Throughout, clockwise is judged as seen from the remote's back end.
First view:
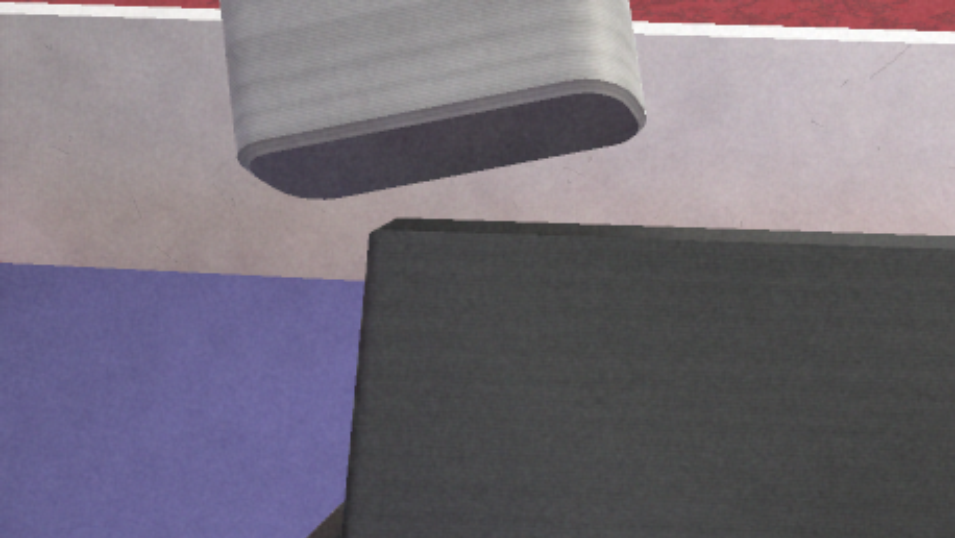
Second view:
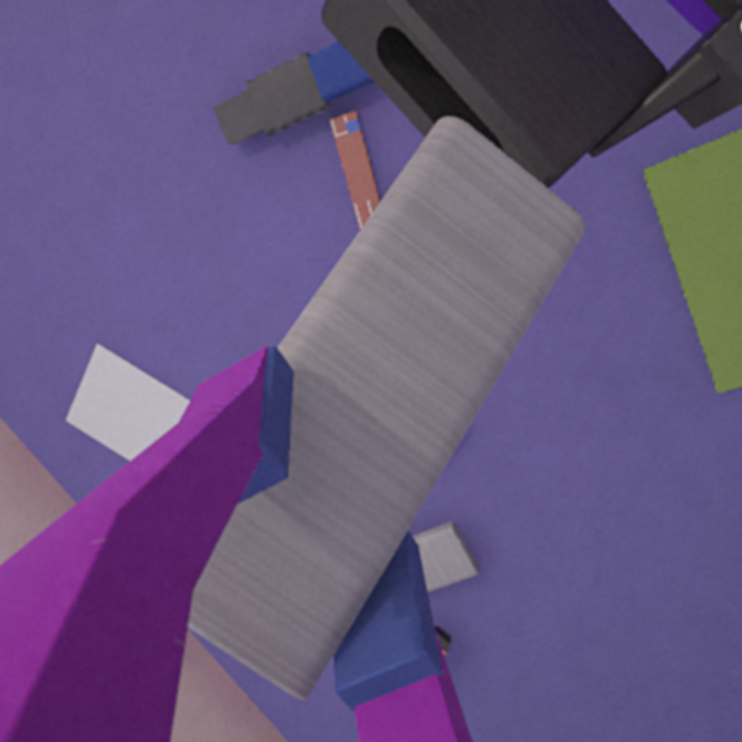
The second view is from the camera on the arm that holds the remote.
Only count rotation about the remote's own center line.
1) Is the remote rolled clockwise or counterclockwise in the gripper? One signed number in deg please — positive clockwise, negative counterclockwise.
-22.1
